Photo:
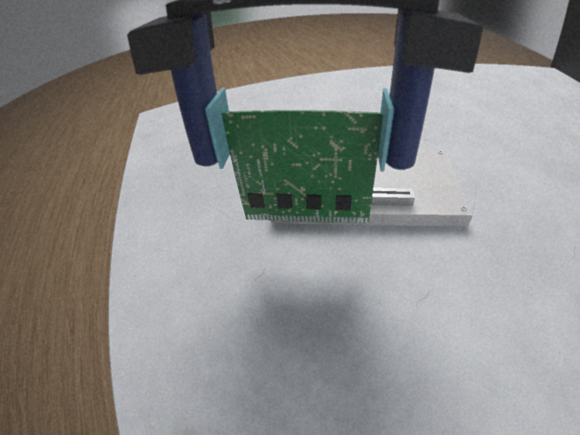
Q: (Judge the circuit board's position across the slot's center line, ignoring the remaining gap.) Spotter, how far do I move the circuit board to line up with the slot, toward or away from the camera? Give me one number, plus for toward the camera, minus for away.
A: -32.6 mm
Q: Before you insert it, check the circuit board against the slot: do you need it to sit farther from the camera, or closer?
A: Farther
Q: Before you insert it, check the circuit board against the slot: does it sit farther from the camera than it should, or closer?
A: Closer
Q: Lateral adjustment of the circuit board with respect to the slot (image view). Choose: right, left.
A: Right
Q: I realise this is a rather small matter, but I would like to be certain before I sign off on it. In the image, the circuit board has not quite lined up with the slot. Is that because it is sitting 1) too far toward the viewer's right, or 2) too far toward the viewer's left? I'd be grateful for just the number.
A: 2
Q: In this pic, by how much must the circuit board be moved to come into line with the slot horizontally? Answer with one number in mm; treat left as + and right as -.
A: -28.2 mm
